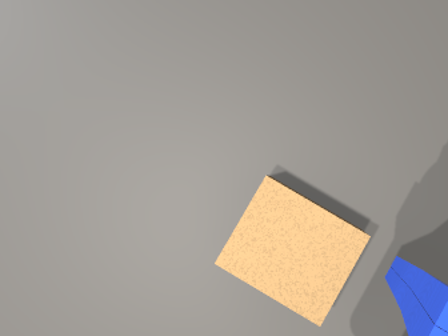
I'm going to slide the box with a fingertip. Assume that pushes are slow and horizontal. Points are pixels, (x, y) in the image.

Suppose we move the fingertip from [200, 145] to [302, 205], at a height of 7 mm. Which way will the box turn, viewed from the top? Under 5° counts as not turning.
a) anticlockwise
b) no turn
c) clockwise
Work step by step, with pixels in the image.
In the image, it goes mostly right.
The center of mass is at [292, 245].
The push's line passes above the center of mass.
Pushing right, above the center of mass, turns it clockwise.
Answer: c
